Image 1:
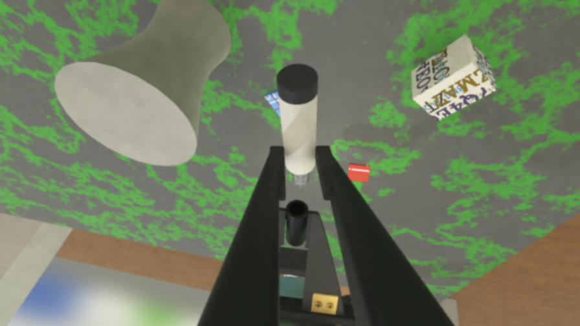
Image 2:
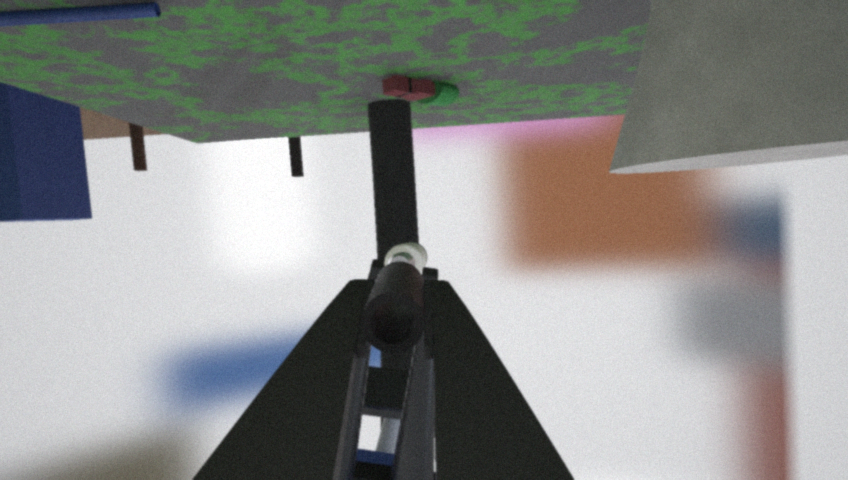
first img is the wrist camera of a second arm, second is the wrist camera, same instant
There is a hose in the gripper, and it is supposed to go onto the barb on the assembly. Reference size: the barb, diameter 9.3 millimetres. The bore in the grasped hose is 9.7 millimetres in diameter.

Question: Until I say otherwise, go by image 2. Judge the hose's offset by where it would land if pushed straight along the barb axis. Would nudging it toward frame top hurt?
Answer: No
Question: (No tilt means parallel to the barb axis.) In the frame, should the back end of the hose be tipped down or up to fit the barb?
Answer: up
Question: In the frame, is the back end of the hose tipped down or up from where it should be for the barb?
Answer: down
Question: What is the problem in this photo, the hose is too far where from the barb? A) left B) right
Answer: B
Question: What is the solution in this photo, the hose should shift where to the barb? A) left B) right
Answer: A
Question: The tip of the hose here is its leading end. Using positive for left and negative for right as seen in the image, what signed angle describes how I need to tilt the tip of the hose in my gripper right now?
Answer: -2°
